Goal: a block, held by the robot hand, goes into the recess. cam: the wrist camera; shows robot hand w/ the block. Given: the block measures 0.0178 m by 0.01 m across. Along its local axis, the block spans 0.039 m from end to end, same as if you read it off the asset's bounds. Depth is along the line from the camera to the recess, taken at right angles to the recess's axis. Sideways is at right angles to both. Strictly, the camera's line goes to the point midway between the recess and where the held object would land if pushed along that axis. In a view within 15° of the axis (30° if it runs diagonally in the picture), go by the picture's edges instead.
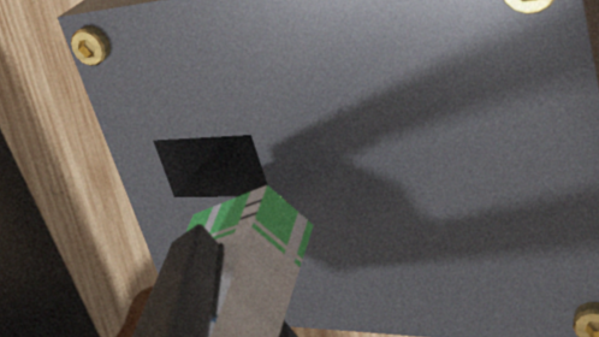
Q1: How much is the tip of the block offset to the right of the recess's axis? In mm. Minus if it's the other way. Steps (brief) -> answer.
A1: Leading end at [252, 217], recess at [210, 167]
Gap along the axis ≈ 7.0 mm
Pushed straight in, it lands at [269, 191]
Its miss has a component of 61.5 px to the right
Scale that way ≈ 6.15 px/mm
Offset = 61.5 / 6.15 = 10.0 mm
So: 10.0

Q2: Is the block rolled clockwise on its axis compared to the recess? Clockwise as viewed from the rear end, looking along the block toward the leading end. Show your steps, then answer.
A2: Across its leading end, its midline runs from [231, 199] to [272, 234]
Matched to the recess, that would run from [240, 198] to [263, 235]
So it's rolled about 22° anticlockwise
So: No

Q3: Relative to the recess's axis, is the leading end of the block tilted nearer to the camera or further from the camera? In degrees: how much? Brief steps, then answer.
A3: Leading end at [252, 217]
10 mm back along its center line: [231, 272]
If it were straight, that would be at [224, 257]
The difference has a component of 9.2 px further from the camera
At about 4.68 px/mm, that's 9.2 / 4.68 = 2.0 mm
Its rear end leans asin(2.0 / 10) = 12° that way, so its leading end points nearer to the camera
So: Nearer, 12°

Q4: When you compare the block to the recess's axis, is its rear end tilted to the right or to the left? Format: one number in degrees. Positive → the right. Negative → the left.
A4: 12

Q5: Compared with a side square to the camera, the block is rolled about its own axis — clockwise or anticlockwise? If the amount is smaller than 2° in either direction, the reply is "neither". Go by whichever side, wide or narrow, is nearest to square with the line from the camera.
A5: Clockwise

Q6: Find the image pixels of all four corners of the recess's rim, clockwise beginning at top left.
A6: [152, 140], [251, 134], [271, 196], [174, 197]

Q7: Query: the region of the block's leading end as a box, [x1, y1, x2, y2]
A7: [198, 185, 309, 245]

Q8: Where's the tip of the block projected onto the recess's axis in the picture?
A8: [191, 191]
